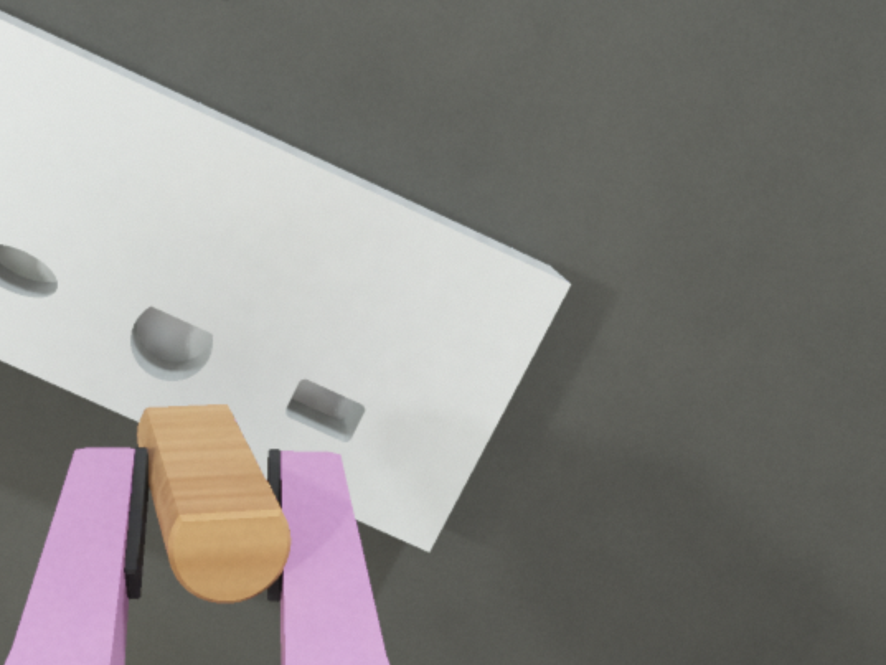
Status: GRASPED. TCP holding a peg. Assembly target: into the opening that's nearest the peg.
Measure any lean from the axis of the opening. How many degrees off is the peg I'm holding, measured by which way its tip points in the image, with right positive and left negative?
-10°

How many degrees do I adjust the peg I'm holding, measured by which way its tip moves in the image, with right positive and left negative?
10°

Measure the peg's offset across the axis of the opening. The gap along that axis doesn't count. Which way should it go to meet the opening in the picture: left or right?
Left

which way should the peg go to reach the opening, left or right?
left

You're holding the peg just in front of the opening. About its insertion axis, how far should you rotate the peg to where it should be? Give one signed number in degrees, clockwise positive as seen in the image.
+24°

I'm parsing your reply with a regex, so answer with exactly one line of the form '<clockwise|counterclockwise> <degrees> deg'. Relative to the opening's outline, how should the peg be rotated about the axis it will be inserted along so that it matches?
clockwise 24 deg
